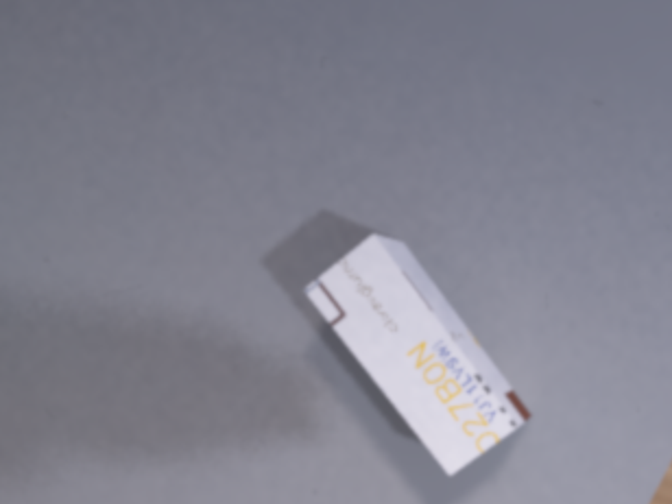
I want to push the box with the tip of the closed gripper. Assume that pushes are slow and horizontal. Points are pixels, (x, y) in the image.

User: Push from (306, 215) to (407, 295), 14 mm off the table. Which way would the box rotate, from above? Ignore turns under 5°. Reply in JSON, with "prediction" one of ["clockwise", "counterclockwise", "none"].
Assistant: {"prediction": "clockwise"}
